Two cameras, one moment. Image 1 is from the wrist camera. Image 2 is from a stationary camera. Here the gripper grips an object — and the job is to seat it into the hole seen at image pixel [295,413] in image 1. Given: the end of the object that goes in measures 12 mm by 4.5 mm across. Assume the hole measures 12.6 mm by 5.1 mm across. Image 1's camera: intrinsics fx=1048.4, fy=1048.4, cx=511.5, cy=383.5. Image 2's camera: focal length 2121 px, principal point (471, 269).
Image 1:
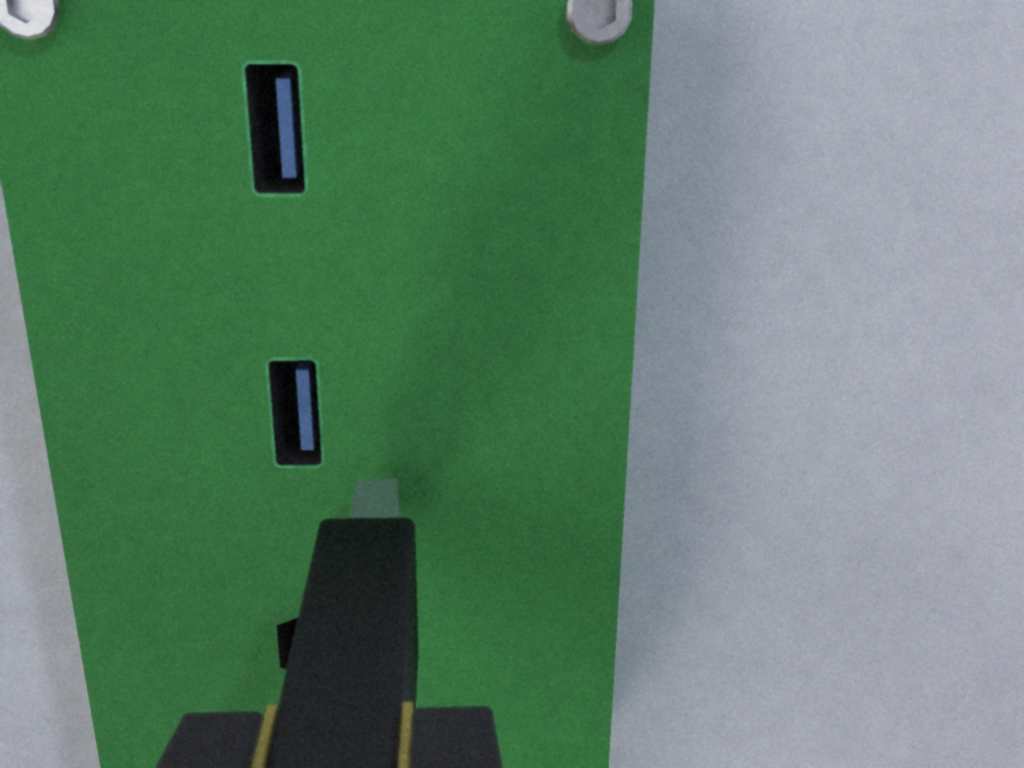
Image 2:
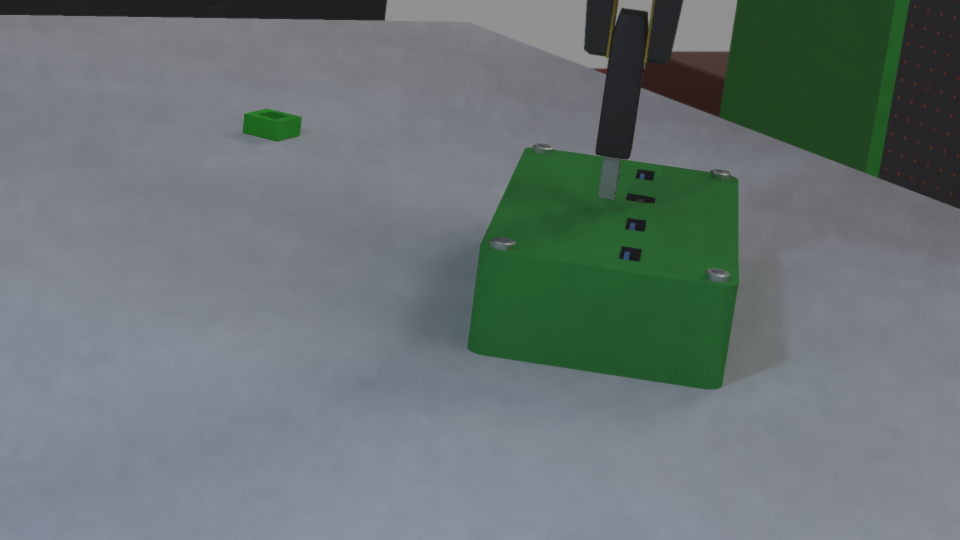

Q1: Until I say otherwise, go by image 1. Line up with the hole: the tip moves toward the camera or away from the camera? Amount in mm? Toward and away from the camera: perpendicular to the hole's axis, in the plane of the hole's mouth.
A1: 9 mm toward
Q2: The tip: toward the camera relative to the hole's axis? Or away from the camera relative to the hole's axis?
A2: Away
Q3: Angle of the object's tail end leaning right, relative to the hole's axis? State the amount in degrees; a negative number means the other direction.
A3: 0.4
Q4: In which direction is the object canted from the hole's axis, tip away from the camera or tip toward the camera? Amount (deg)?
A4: 1.9° toward
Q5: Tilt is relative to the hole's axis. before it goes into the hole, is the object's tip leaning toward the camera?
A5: yes
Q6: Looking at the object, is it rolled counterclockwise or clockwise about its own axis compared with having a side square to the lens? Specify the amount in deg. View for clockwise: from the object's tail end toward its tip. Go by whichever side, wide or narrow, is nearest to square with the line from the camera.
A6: 8.3° counterclockwise
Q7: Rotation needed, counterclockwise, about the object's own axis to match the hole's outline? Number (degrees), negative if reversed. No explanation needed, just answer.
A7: 0.0
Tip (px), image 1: (378, 525)
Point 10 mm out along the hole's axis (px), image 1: (281, 453)
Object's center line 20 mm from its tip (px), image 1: (364, 638)
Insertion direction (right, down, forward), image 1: [-0.05, -0.37, 0.93]
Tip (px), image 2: (607, 195)
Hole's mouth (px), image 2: (635, 224)
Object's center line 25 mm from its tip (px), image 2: (620, 104)
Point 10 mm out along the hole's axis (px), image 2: (641, 188)
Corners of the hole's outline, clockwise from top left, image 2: (627, 217), (646, 220), (644, 232), (625, 229)
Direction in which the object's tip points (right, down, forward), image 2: [-0.13, 0.96, 0.24]
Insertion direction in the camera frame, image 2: [-0.12, 0.95, 0.27]
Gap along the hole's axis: 4 mm
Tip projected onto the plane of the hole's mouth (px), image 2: (605, 209)
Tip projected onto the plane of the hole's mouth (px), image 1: (381, 507)
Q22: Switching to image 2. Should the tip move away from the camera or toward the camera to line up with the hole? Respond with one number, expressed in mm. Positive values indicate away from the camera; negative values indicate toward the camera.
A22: -12
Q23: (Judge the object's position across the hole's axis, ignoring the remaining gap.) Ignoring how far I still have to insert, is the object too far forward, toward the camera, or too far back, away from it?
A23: It's too far back.
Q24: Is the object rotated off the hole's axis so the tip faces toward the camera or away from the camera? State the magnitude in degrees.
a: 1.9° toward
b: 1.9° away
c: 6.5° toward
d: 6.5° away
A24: a
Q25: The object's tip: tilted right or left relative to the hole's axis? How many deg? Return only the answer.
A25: 0.1° left
